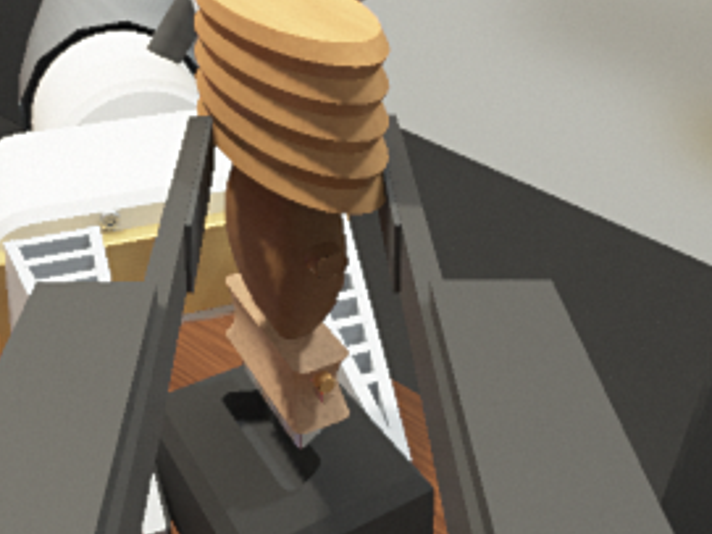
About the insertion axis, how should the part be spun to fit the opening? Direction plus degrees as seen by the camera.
CCW 2.5°
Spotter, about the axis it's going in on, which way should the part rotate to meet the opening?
Counterclockwise
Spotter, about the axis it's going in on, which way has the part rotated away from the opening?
Clockwise
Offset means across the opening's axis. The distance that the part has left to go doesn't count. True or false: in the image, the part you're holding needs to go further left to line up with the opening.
True
